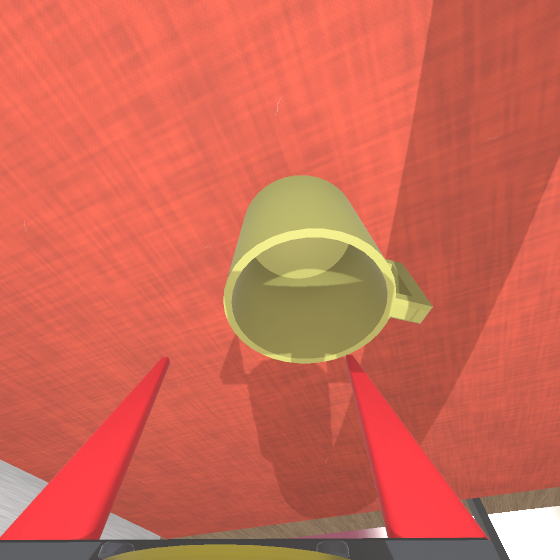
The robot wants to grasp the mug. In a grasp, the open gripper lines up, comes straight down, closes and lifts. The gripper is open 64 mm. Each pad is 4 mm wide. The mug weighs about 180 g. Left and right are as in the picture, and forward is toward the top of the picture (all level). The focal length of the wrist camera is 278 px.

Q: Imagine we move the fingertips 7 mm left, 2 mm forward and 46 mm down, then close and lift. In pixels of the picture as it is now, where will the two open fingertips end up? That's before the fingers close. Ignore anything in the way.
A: (185, 283) and (313, 281)

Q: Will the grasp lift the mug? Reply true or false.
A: true
